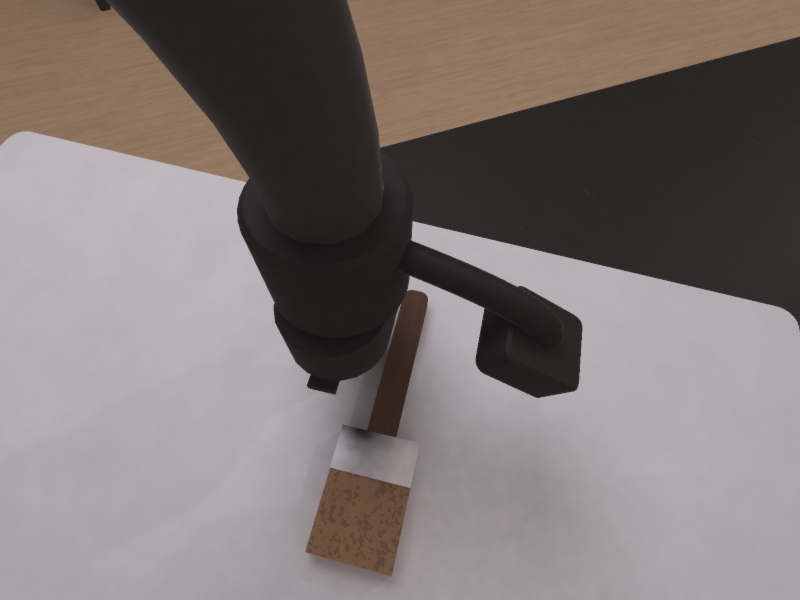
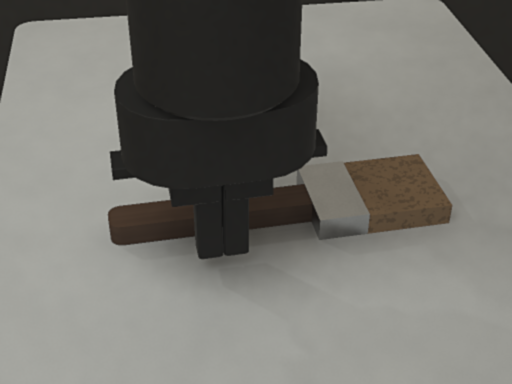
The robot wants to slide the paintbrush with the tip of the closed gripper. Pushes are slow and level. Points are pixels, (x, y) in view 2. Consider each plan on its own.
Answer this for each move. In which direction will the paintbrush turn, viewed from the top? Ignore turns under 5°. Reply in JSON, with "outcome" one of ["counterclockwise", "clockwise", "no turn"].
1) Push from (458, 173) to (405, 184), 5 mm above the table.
{"outcome": "no turn"}
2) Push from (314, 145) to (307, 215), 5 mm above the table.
{"outcome": "no turn"}
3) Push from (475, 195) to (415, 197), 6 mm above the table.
{"outcome": "no turn"}
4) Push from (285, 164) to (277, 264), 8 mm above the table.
{"outcome": "counterclockwise"}
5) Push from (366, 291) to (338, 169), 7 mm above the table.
{"outcome": "counterclockwise"}
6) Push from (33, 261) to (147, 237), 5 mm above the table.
{"outcome": "no turn"}
